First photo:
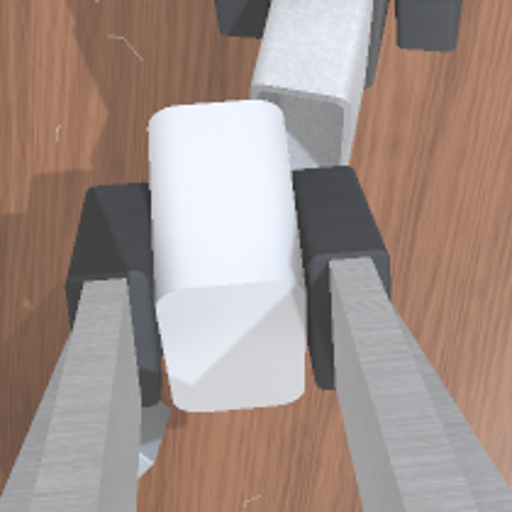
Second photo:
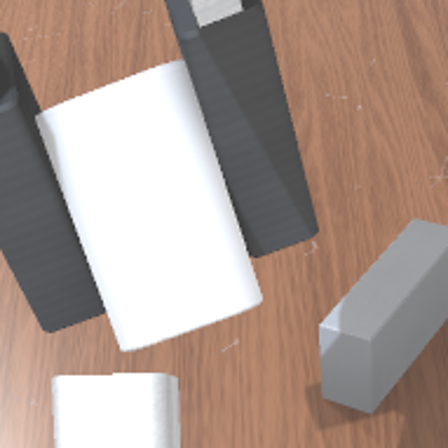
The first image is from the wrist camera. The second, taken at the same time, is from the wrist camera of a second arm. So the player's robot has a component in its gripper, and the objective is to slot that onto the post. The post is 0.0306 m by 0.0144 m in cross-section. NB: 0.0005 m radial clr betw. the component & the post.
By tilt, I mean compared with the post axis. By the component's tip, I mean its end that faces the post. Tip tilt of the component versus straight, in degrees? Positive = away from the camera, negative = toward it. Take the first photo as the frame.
+13°
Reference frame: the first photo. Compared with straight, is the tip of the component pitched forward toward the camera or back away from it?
The tip is pitched back away from the camera.
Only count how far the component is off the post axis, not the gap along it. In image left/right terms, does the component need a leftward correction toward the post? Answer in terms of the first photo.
No
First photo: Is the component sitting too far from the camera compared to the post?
Yes
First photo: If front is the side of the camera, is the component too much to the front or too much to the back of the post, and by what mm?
Too much to the back, 1.6 mm.
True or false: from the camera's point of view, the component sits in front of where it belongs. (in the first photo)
False
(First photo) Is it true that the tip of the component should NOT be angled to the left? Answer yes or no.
yes
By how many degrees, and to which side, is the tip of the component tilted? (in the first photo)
15° to the left
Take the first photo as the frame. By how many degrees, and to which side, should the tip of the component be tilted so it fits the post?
15° to the right
